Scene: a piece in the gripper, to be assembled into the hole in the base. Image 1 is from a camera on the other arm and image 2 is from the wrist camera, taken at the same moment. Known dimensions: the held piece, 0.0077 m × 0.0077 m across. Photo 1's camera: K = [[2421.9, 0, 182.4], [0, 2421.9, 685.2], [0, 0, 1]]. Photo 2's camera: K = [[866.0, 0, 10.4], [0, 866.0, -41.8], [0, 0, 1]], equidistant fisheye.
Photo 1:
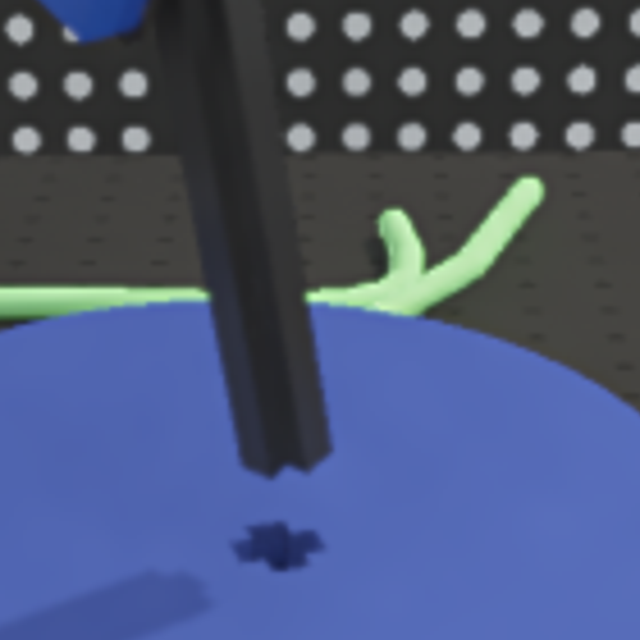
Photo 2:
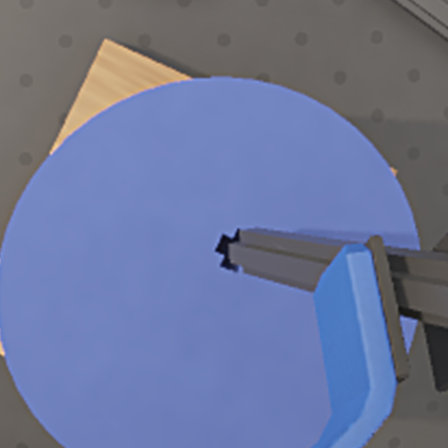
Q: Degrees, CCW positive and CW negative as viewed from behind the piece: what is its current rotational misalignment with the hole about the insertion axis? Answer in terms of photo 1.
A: 30°

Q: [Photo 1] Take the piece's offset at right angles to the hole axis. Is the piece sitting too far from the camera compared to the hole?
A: No

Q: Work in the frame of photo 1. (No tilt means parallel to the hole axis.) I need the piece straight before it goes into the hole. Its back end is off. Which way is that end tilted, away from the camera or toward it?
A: Toward the camera.

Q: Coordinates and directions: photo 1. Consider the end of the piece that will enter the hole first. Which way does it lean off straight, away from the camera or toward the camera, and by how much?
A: Away from the camera, 10°

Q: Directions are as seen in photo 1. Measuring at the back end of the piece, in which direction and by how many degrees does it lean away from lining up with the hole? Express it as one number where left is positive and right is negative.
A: +10°

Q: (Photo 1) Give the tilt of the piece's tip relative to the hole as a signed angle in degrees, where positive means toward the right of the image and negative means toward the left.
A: +10°
